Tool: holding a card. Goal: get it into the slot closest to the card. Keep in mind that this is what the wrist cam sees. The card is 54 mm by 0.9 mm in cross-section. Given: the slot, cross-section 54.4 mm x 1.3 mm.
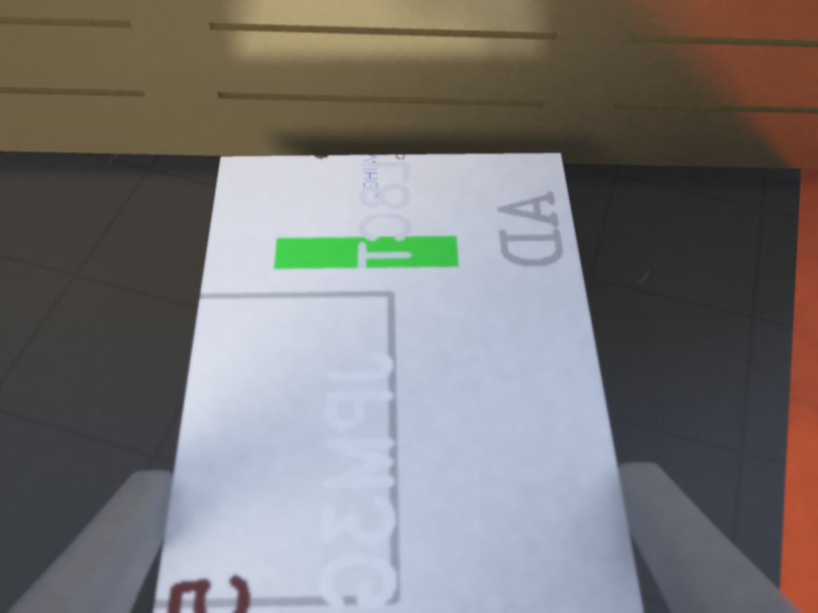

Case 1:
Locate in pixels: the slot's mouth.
[382, 99]

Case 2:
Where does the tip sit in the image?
[391, 156]

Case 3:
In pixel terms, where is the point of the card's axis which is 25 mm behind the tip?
[393, 273]

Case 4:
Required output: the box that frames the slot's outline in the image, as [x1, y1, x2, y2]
[223, 92, 538, 106]

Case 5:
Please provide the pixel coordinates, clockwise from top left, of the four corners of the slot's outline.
[223, 92], [538, 100], [536, 106], [224, 98]

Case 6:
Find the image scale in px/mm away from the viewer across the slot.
4.8

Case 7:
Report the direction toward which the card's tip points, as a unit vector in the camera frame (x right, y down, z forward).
[-0.02, -0.77, 0.64]

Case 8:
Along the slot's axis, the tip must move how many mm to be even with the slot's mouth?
13.2 mm

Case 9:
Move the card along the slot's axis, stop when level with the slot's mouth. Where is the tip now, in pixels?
[390, 103]

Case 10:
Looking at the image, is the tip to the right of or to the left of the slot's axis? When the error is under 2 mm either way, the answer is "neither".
neither

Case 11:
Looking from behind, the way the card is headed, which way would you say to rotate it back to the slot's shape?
Clockwise.

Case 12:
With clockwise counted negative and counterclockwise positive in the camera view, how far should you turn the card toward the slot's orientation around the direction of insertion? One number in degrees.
-2°

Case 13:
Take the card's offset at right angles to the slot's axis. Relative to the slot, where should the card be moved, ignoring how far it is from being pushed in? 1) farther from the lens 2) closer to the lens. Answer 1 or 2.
2
